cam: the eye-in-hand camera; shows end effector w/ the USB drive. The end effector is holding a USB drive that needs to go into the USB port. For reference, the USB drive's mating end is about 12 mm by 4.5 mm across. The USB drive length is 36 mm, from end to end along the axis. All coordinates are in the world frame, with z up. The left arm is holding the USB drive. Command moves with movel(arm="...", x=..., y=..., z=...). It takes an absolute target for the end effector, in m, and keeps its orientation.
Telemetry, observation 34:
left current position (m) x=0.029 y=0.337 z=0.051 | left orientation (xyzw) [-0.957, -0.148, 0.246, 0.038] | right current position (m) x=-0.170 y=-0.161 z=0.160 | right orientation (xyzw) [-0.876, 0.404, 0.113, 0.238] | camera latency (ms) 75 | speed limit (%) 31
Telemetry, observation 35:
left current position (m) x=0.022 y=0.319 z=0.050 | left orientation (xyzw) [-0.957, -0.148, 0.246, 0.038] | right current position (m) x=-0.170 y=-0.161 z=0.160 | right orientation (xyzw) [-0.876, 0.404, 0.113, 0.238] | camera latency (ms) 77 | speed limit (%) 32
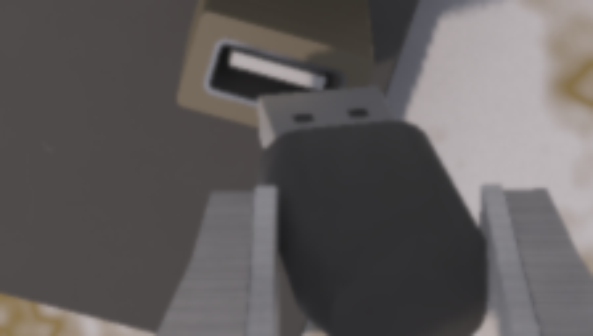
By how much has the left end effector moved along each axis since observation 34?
x=-0.007 y=-0.018 z=-0.001
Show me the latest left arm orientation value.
[-0.957, -0.148, 0.246, 0.038]
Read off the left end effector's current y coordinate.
0.319 m
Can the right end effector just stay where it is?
movel(arm="right", x=-0.170, y=-0.161, z=0.160)
